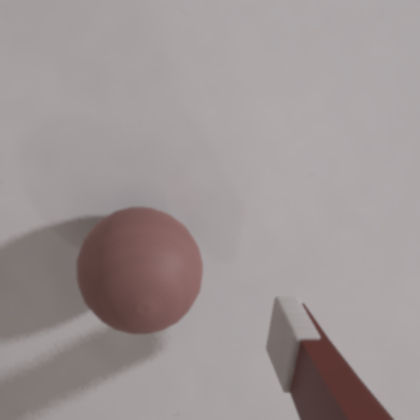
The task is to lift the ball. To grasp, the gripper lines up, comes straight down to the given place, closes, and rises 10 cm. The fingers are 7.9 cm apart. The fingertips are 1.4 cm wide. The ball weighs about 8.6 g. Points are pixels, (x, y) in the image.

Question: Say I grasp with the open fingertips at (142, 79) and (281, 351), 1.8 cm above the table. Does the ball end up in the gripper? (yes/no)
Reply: no
